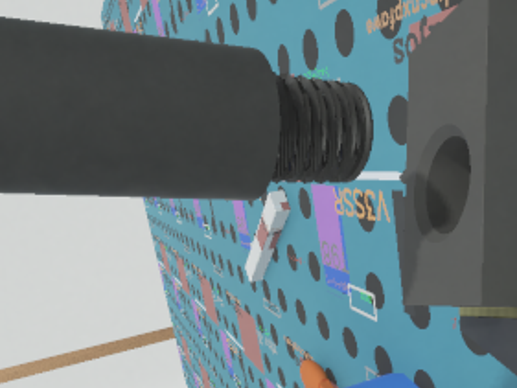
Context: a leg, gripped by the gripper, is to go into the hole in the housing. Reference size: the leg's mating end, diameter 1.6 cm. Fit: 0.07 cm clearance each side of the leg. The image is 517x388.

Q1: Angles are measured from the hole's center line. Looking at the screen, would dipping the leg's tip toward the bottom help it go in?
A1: Yes

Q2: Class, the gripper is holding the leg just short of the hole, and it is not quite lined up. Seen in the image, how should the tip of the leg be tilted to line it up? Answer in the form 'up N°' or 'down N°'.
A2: down 4°

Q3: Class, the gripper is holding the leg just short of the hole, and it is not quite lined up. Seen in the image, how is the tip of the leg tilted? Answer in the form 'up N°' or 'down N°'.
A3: up 4°

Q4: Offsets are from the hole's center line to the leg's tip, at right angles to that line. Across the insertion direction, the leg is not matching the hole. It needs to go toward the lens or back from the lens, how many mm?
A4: Back from the lens, 1.5 mm.

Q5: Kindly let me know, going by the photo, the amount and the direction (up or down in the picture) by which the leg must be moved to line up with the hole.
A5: Down, 6.2 mm

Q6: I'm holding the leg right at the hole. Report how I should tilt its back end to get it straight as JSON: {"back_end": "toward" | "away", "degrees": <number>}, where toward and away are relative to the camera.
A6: {"back_end": "away", "degrees": 14}

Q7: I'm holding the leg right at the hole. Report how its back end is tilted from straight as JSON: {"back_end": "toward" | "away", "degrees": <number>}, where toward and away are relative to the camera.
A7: {"back_end": "toward", "degrees": 14}

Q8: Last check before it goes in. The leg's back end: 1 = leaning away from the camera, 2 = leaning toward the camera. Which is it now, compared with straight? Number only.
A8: 2
